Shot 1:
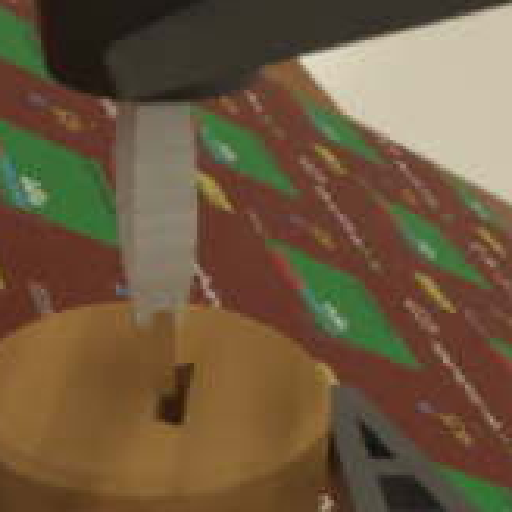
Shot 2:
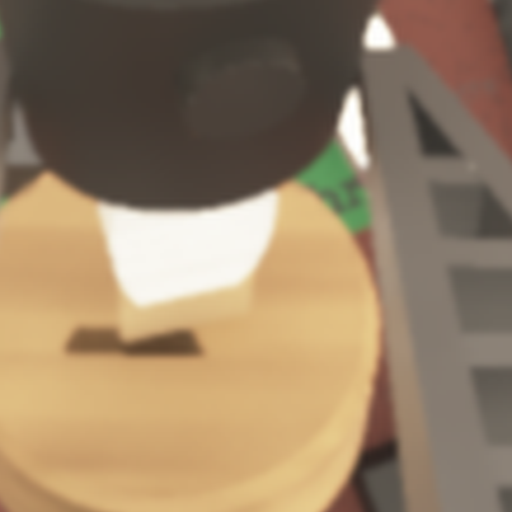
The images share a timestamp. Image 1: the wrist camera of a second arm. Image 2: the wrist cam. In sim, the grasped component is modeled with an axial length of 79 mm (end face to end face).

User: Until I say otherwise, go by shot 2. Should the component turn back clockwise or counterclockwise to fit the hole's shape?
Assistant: clockwise
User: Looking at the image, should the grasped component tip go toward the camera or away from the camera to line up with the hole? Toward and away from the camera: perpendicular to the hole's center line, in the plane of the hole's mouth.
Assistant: Toward
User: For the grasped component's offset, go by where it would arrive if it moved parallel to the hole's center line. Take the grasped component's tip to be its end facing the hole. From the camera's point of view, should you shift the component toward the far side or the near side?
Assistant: The near side
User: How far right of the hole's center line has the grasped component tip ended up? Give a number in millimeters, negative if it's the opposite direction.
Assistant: 5
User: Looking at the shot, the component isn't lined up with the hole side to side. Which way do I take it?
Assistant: Left
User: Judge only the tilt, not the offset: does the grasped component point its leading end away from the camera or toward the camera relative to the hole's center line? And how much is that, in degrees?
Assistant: 0.0 deg
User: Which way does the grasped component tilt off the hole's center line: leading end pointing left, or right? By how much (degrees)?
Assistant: 0.0 deg
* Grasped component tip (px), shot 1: [154, 369]
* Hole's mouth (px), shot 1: [174, 393]
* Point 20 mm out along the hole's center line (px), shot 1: [175, 232]
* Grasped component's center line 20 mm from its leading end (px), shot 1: [154, 212]
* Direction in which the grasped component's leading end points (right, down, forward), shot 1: [0.01, 0.85, 0.52]
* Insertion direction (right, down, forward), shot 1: [0.01, 0.85, 0.52]
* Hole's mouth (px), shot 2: [134, 341]
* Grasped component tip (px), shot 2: [182, 316]
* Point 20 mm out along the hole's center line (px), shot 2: [131, 234]
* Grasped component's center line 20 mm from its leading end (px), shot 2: [184, 208]
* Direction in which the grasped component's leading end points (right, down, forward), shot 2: [0.00, 0.62, 0.78]
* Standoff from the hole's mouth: 0 mm
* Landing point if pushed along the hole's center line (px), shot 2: [182, 317]
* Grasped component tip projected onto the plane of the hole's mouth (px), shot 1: [154, 370]
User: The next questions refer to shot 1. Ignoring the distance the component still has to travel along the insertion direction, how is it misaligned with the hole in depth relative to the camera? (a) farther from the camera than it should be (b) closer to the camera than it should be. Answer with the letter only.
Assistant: a
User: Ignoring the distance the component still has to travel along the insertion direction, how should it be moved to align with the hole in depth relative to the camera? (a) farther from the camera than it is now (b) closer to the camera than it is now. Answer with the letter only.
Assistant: b
